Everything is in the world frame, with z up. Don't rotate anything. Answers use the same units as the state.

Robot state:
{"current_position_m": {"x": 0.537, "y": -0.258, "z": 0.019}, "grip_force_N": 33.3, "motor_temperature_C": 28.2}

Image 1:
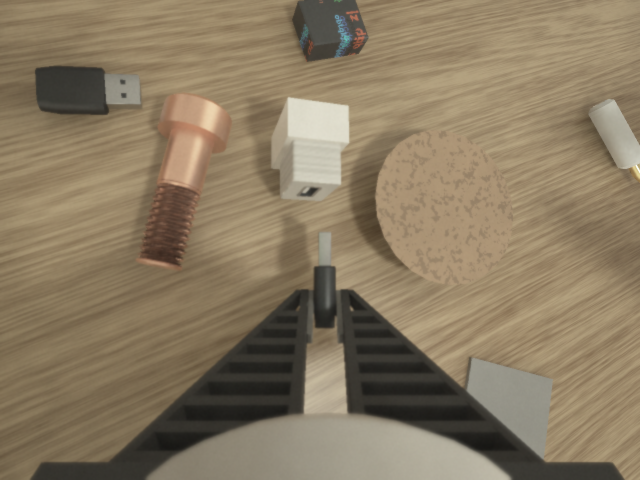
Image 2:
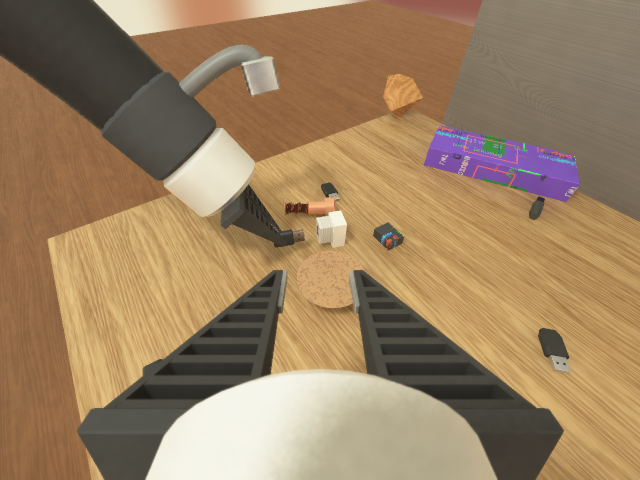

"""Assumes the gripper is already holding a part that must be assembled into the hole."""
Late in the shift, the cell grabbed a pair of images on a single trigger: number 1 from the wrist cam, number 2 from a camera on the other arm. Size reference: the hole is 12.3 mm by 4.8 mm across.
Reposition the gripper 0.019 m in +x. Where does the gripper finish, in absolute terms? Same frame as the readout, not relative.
{"x": 0.556, "y": -0.258, "z": 0.019}
